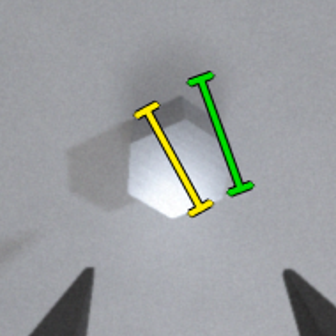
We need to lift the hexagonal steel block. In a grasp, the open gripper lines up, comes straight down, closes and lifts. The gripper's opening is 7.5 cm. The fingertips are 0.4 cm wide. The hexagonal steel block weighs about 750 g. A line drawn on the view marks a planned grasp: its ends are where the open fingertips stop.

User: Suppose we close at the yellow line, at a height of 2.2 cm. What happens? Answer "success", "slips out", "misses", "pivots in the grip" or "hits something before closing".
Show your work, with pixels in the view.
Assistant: Open fingertips: (146, 110) and (200, 208)
Way in: clear.
The fingers overlap it by 1.4 cm from their tips.
Width at the pads: 5.5 cm
Once gripped, the pads press on it head-on.
Weight: about 750 g
Center of mass: (176, 157), 0.1 cm horizontally from the middle of where it's gripped
The pads can hold that.
Answer: success
